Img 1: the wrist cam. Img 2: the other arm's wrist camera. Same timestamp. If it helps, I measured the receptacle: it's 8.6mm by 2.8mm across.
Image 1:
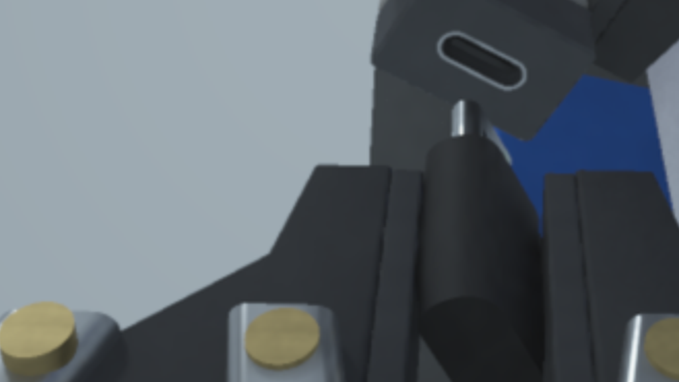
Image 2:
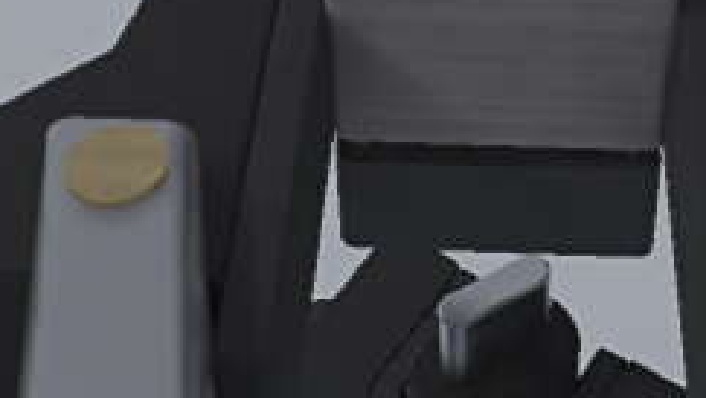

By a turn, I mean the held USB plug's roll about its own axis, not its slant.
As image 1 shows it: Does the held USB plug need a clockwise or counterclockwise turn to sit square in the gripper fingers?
Clockwise
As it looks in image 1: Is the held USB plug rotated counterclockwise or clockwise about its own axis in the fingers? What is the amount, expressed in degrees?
25.7 degrees counterclockwise
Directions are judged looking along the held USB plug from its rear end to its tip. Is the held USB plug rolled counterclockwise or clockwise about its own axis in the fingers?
Counterclockwise
